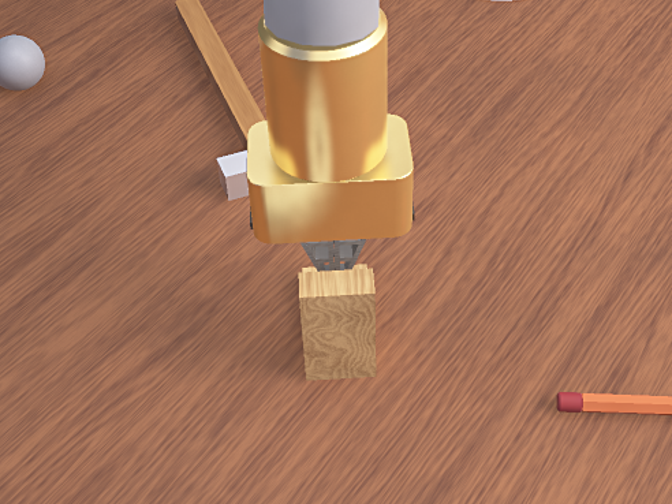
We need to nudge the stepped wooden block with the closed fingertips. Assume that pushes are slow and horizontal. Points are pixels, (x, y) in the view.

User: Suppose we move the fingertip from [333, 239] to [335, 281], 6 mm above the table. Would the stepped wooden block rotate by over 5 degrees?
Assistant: No.
